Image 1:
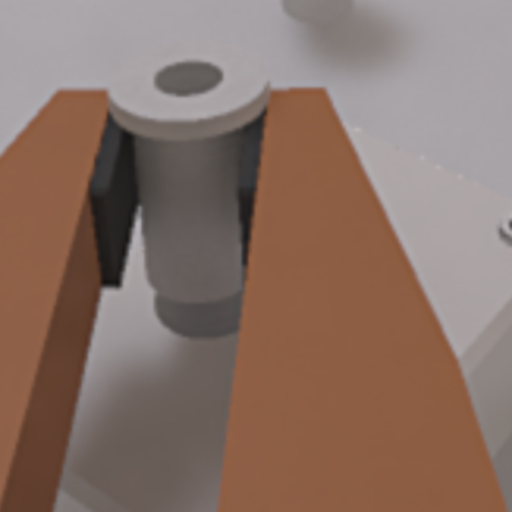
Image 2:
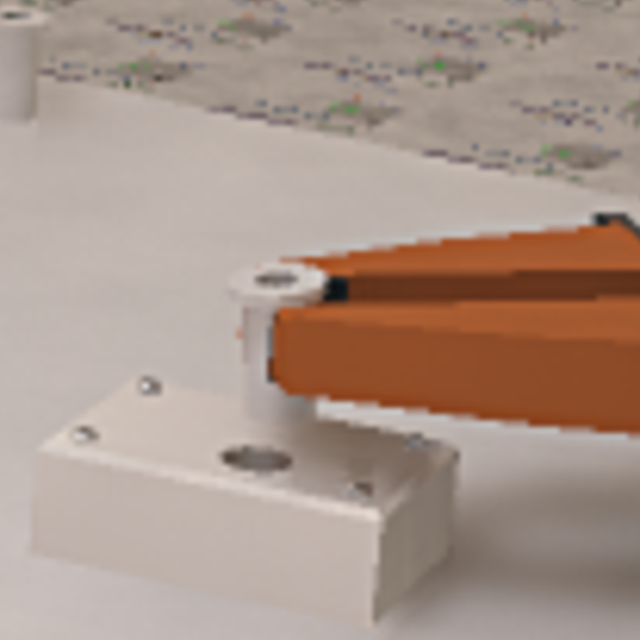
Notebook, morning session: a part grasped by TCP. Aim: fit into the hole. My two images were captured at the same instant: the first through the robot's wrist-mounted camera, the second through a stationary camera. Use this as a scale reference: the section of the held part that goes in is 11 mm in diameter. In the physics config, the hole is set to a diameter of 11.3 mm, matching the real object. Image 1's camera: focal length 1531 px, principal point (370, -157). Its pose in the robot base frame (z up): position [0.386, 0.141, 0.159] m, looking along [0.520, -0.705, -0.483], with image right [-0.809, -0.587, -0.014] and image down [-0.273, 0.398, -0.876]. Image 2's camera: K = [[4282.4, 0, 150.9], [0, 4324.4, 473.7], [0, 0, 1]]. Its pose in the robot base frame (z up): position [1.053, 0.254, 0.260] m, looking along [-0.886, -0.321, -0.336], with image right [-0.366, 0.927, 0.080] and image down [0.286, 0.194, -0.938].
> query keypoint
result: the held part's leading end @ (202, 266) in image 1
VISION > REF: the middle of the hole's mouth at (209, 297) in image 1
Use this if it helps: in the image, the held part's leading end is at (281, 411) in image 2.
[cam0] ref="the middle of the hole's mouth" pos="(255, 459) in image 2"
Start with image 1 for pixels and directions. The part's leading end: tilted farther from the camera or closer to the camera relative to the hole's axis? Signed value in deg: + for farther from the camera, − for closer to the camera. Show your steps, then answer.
If it were straight, the part would be seen about 46° from end-on
It's seen about 54° from end-on
Its back end leans 54 - 46 = 8° farther from the camera, so its leading end points closer to the camera
Final answer: -8
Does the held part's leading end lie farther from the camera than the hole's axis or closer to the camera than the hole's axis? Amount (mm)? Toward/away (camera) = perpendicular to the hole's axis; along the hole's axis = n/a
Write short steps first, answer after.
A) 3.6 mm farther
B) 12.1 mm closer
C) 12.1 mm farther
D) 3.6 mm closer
Image 1: leading end at (202, 266), hole at (209, 297)
Image 2: leading end at (281, 411), hole at (255, 459)
Let g be the gap along the axis, d the offset away from image 1's camera, and s the offset to the right in image 1
s ≈ -0.4 mm
In image 1 it looks 2.9 mm out along the axis: 0.71 g + 0.71 d = 2.9
In image 2 it looks 7.6 mm out along the axis: 0.94 g - 0.15 d + 0.3 s = 7.6
Solving: g = 7.6 mm, d = -3.6 mm
Final answer: D
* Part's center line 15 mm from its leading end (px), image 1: (192, 134)
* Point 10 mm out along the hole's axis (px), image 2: (261, 397)
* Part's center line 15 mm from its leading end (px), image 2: (278, 318)
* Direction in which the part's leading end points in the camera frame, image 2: [0.05, 0.93, 0.37]
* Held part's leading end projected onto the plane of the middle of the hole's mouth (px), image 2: (277, 459)
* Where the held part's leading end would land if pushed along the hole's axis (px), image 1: (207, 323)
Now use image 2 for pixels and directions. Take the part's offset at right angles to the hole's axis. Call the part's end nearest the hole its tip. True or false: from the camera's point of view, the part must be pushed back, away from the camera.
False
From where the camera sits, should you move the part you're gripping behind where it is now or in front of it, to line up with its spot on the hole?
In front
